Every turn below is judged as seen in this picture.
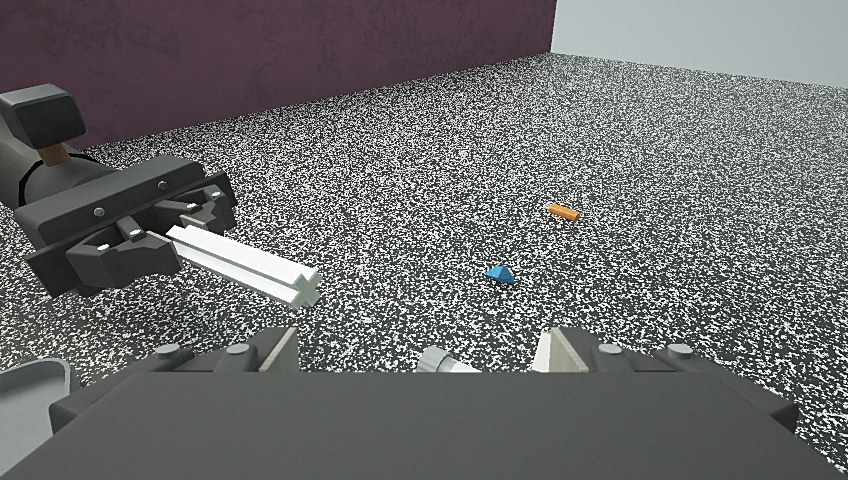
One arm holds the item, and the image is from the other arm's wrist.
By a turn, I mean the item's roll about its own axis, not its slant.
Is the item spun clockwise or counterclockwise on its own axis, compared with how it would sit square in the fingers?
counterclockwise
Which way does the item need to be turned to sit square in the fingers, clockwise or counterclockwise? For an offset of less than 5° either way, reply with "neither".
clockwise
